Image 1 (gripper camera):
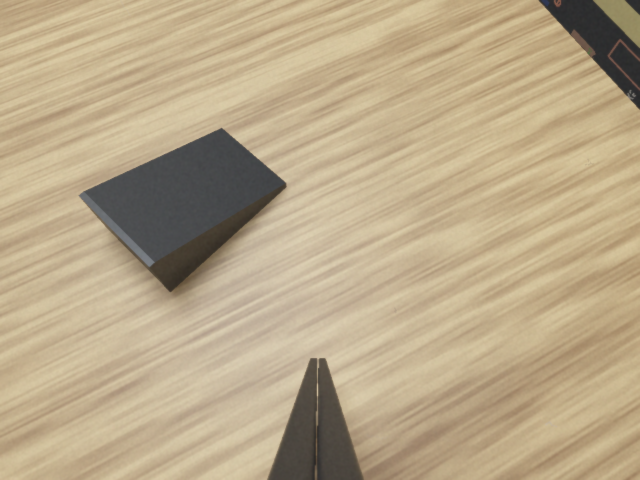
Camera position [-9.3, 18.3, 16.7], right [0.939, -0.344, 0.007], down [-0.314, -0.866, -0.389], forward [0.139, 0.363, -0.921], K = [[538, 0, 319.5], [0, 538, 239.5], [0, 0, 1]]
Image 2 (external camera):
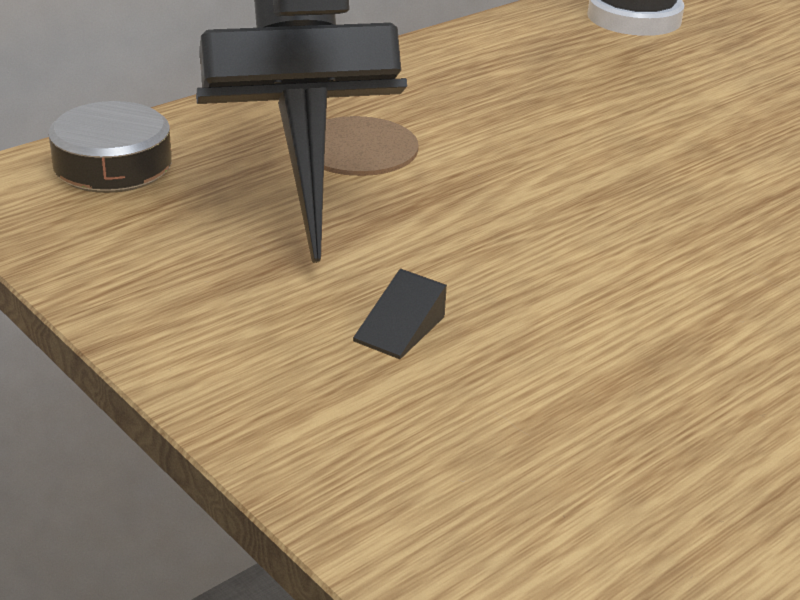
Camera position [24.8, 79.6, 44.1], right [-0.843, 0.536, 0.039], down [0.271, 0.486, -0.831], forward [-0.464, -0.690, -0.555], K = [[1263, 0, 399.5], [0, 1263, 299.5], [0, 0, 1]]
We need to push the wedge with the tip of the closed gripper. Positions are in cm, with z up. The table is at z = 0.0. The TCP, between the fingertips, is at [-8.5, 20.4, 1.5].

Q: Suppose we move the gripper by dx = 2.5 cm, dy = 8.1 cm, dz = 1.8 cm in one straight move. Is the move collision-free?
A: Yes.

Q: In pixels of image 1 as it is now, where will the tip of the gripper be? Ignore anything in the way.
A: [305, 88]

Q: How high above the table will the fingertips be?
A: 3.3 cm
